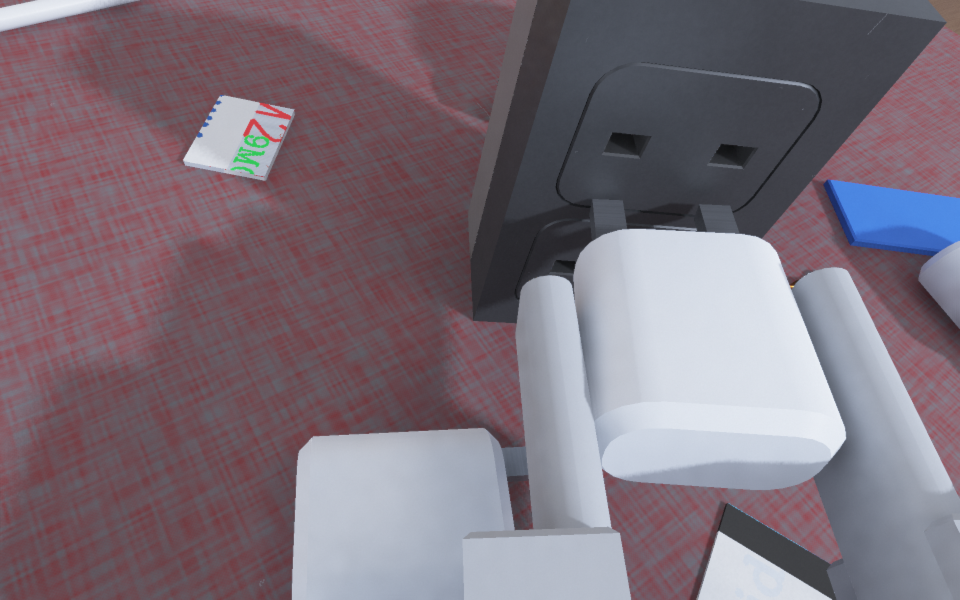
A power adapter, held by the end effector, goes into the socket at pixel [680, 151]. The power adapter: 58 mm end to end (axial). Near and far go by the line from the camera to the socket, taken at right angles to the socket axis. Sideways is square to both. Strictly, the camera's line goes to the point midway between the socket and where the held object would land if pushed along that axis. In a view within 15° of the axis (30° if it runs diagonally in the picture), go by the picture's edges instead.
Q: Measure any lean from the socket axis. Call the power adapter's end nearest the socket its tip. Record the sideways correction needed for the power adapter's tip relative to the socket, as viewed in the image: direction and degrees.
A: Left, 2°
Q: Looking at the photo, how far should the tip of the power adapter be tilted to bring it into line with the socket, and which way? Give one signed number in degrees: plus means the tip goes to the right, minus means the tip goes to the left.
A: -2°
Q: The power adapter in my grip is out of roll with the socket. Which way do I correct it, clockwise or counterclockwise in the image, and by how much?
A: Clockwise, by 9°.
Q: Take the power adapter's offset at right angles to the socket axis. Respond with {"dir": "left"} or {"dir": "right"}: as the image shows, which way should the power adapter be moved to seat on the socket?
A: {"dir": "right"}
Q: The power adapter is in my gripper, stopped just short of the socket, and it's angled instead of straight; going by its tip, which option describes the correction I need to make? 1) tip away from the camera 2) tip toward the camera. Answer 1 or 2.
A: 2
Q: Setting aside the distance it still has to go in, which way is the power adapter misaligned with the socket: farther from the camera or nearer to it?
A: Farther
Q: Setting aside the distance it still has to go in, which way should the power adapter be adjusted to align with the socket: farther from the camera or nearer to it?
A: Nearer
